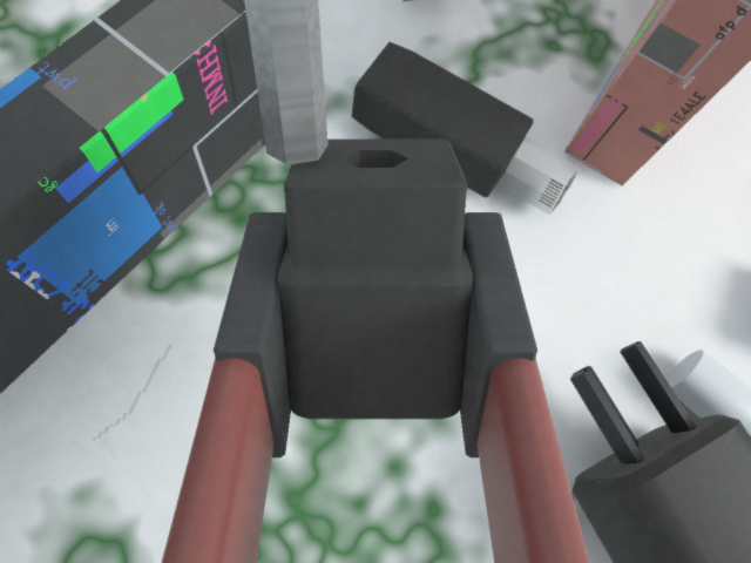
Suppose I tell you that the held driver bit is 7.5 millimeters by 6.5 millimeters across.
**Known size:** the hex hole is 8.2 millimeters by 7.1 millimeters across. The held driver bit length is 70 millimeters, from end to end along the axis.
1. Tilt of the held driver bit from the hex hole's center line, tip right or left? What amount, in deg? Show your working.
Tip at [298, 152]
10 mm back along its center line: [289, 71]
If it were straight, that would be at [292, 65]
The difference has a component of 2.0 px left
At about 9.04 px/mm, that's 2.0 / 9.04 = 0.2 mm
Its back end leans asin(0.2 / 10) = 1° that way, so its tip points right
Final answer: right, 1°
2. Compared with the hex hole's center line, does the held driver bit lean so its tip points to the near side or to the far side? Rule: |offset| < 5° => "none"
far side
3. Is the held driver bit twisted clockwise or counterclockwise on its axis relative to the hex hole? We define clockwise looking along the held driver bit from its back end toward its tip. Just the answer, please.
counterclockwise
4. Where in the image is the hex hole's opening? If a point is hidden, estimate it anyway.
[375, 158]
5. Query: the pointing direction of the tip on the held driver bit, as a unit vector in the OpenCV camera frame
[0.01, 0.75, 0.66]
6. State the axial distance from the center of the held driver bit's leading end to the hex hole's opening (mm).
0.9 mm
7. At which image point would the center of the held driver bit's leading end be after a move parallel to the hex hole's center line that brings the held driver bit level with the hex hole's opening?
[298, 159]
